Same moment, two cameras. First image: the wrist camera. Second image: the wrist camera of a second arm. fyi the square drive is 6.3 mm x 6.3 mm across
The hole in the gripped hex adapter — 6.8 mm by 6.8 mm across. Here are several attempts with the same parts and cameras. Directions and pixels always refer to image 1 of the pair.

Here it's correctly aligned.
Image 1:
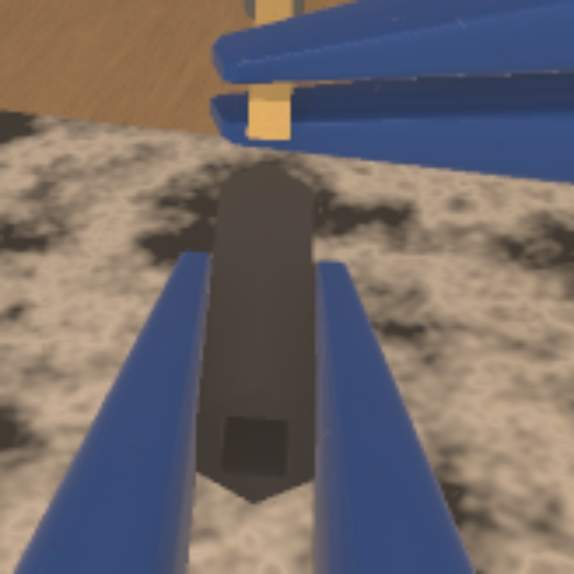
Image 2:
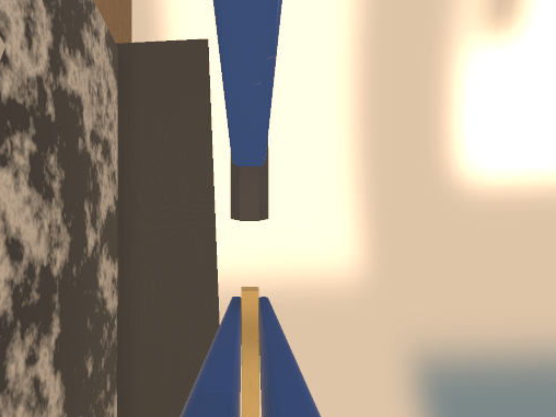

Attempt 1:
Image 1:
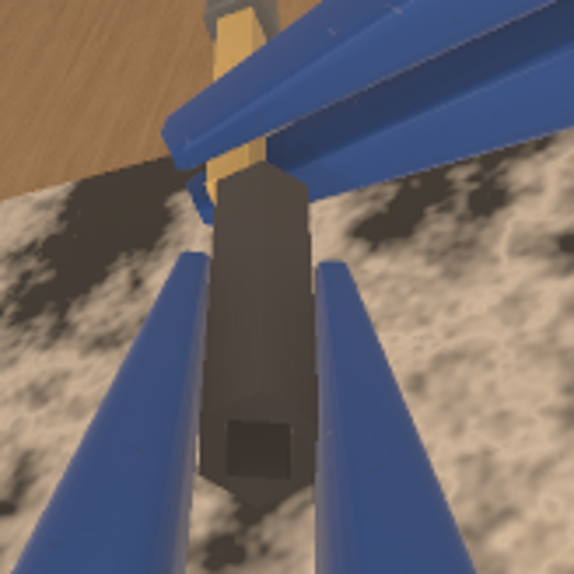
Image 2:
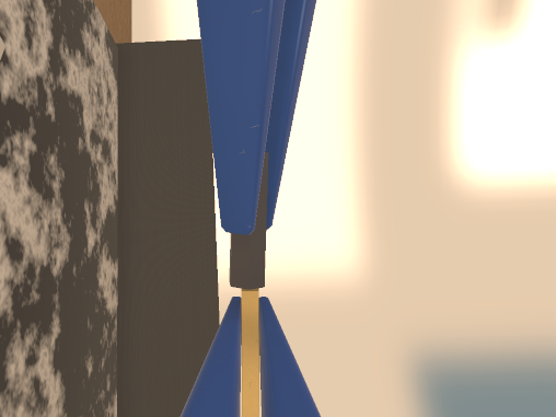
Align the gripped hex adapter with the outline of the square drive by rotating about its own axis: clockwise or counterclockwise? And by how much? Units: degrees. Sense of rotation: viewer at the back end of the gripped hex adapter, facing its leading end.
counterclockwise, 24°
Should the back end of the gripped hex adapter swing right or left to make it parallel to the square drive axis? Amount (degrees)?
0°
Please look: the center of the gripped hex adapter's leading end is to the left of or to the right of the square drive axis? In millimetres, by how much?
right, 3 mm
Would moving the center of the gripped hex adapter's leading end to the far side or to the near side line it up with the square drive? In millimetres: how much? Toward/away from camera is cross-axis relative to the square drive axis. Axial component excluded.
0 mm
